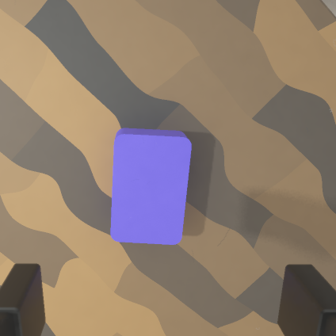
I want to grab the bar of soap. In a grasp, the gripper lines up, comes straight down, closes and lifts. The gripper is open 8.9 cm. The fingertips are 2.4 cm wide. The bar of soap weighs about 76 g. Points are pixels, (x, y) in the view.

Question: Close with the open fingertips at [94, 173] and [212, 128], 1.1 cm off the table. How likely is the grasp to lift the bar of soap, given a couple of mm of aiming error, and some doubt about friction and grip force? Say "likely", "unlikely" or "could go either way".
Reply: likely
